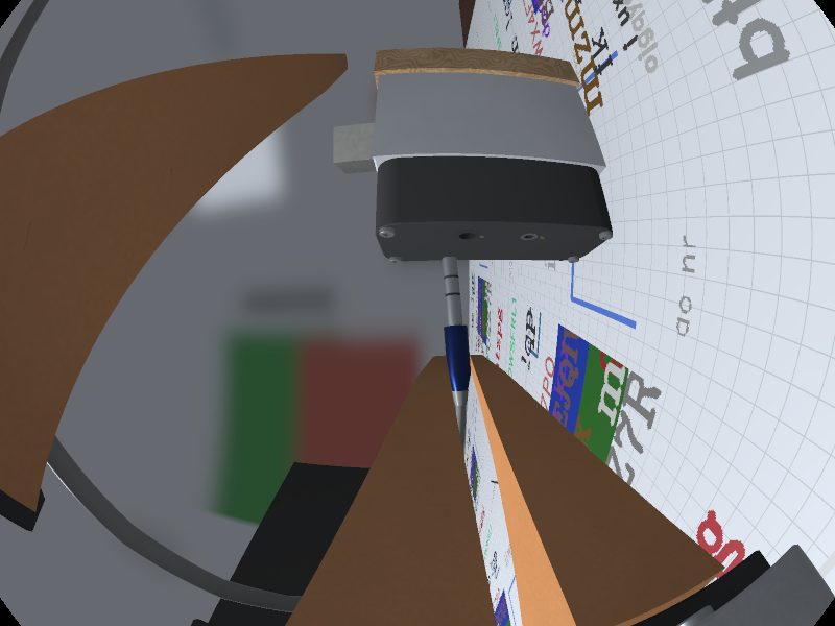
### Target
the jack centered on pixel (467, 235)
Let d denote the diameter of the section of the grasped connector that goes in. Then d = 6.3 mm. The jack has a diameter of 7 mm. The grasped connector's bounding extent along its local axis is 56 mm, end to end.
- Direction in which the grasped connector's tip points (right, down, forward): [-0.07, -0.99, 0.15]
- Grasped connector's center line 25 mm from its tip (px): x=454, y=314
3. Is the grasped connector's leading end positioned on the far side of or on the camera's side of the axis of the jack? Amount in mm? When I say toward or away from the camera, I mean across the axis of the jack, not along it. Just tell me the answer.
6.3 mm to the far side
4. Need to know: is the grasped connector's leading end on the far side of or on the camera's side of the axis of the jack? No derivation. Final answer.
Far side
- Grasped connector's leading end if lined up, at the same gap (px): x=468, y=250
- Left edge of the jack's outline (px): x=459, y=236
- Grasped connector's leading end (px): x=448, y=256
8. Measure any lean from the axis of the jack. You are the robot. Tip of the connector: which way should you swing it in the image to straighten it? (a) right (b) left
a
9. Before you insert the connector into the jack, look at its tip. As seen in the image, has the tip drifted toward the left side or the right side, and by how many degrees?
The left side, 2.9 degrees
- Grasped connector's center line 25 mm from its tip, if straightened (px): x=451, y=314
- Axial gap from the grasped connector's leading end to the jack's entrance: 6.7 mm
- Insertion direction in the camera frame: [-0.02, -0.99, 0.15]
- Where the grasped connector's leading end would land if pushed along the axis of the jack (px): x=448, y=242
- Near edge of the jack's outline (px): x=467, y=232
